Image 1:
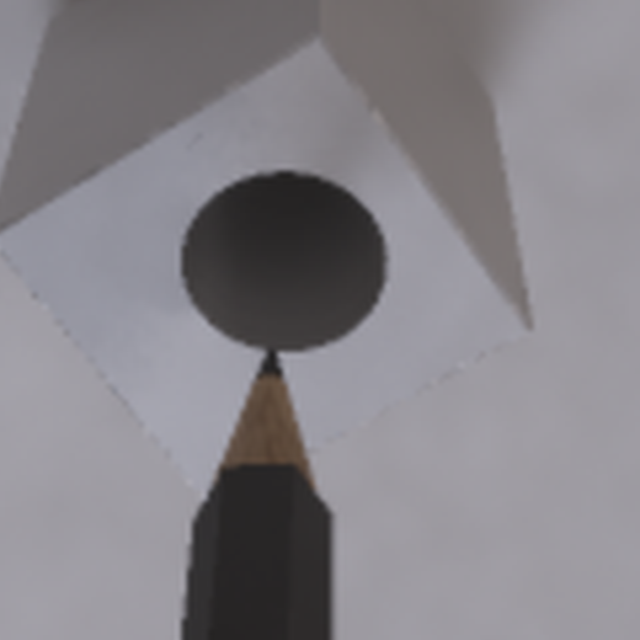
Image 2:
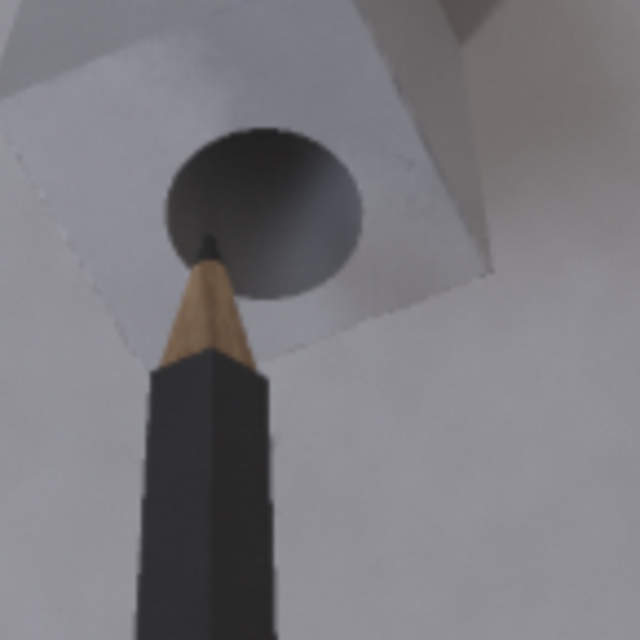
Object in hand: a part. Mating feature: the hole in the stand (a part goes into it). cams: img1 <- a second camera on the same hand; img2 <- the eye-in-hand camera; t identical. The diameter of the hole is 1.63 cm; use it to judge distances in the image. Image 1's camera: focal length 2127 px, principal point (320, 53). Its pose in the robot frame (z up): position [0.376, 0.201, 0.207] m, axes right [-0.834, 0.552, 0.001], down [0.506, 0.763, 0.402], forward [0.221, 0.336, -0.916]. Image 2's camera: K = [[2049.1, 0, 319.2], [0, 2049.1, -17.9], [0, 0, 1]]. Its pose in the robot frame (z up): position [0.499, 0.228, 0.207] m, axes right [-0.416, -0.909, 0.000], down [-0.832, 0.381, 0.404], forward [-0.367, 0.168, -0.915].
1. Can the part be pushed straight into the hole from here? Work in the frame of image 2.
Not yet. Swing the part's tail end 2 degrees left, pivoting on its leading end. Shift the part 4.3 mm right. Then push it straight in.
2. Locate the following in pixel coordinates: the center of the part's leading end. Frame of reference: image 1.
(271, 354)
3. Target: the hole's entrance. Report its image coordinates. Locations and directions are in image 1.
(284, 263)
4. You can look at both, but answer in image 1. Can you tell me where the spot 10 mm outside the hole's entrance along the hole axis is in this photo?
(282, 330)
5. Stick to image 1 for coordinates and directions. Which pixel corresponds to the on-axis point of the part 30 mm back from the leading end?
(258, 589)
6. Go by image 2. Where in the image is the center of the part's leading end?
(209, 239)
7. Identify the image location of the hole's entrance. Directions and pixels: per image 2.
(264, 215)
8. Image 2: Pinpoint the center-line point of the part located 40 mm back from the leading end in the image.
(204, 579)
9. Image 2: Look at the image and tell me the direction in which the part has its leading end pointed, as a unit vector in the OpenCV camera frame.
[-0.04, -0.40, 0.91]
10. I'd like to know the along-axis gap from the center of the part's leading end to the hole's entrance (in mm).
6.4 mm
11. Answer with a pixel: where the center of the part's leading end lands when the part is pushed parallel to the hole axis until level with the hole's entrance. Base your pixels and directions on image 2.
(213, 198)
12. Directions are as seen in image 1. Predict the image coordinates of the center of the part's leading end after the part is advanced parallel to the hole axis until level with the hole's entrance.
(272, 312)
